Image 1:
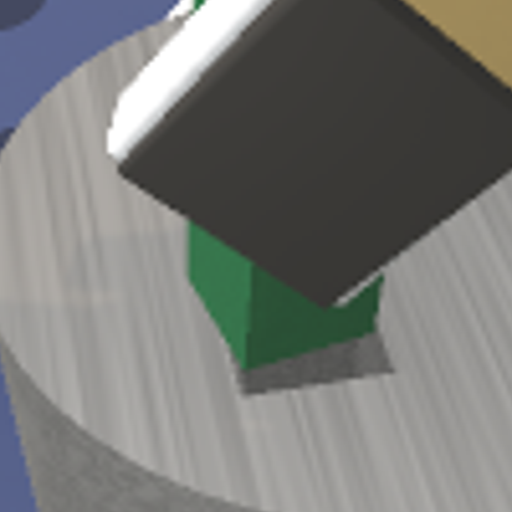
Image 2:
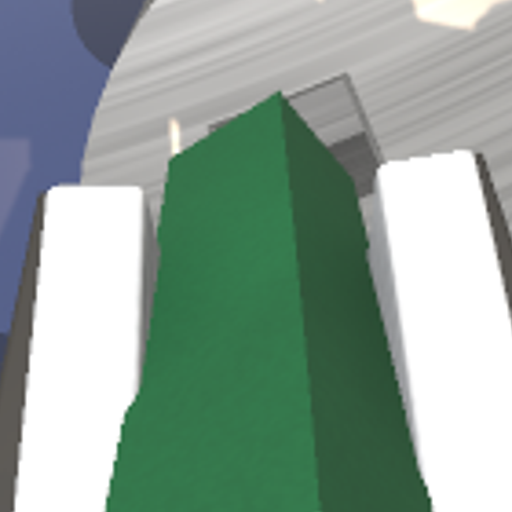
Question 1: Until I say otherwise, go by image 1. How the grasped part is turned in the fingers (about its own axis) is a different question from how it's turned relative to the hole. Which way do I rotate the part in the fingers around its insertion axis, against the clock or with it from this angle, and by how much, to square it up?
With the clock, 31°

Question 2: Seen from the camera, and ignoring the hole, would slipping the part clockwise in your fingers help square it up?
Yes

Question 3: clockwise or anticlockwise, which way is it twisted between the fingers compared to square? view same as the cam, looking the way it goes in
anticlockwise

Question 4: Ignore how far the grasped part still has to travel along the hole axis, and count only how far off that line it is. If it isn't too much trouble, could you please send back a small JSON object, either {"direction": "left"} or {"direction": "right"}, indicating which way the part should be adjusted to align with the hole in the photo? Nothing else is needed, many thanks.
{"direction": "right"}

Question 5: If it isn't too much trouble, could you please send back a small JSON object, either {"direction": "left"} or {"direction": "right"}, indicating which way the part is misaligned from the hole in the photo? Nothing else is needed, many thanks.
{"direction": "left"}

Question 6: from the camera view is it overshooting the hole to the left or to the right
to the left

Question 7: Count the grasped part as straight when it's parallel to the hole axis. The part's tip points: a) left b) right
a

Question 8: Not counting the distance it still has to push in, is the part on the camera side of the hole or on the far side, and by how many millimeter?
On the camera side, 4.5 mm.

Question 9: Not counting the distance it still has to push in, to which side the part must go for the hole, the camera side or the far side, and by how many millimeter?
To the far side, 4.5 mm.

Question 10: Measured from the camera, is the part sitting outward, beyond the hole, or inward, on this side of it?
Inward

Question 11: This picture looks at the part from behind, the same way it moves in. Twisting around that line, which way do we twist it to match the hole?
Clockwise.

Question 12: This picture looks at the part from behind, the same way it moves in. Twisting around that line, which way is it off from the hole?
Counterclockwise.

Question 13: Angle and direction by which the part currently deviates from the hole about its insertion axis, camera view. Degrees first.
14° counterclockwise
